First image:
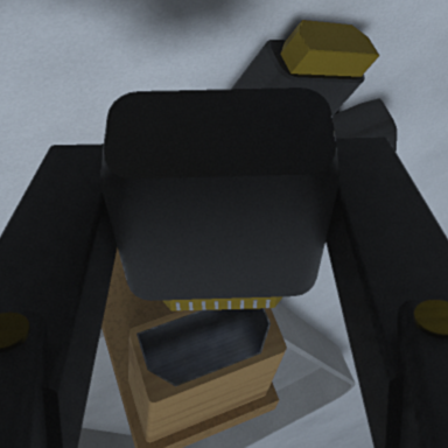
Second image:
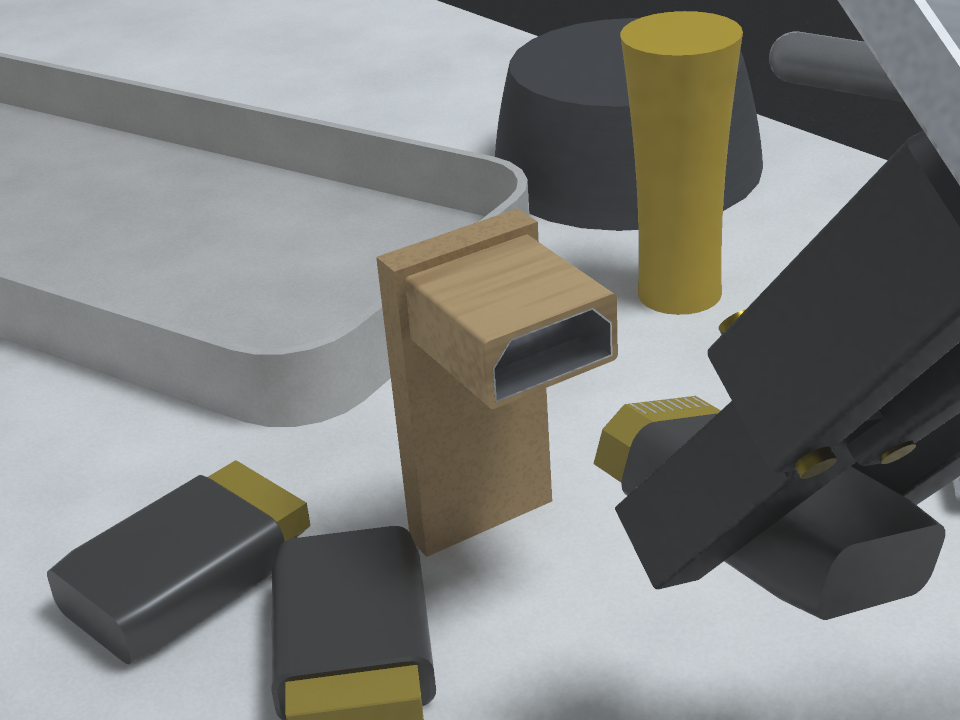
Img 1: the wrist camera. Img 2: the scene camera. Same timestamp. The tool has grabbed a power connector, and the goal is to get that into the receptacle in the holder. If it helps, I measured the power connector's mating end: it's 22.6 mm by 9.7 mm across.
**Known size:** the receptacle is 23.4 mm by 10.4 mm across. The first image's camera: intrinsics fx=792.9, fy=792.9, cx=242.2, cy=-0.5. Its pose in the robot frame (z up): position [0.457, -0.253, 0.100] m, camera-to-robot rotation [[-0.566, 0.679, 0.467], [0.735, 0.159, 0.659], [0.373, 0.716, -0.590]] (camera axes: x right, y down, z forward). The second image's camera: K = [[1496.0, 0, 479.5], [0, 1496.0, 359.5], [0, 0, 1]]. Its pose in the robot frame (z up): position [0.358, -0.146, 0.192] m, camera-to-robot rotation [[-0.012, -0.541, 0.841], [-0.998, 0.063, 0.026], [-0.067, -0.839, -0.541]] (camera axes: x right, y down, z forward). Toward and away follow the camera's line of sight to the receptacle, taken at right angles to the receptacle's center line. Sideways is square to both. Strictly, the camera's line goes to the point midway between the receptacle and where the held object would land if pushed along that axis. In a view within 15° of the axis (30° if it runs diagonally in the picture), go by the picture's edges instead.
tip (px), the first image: (222, 278)
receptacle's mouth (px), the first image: (208, 339)
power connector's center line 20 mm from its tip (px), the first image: (221, 225)
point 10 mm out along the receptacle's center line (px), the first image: (213, 319)
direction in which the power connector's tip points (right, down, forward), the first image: [-0.01, 0.64, 0.77]
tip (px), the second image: (651, 427)
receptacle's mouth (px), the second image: (553, 351)
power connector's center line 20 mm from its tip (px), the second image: (746, 485)
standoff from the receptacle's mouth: 0.0275 m
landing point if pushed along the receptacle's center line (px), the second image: (553, 351)
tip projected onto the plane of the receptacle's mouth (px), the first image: (208, 339)

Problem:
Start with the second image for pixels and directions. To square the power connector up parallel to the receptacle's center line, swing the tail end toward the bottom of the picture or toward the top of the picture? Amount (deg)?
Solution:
5° down

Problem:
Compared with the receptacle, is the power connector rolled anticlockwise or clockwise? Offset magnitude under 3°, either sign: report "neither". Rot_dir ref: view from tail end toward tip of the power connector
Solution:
clockwise

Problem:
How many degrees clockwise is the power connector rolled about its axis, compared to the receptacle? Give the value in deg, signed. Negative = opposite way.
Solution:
20

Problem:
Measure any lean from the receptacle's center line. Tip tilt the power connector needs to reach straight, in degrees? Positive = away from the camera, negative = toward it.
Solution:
+4°
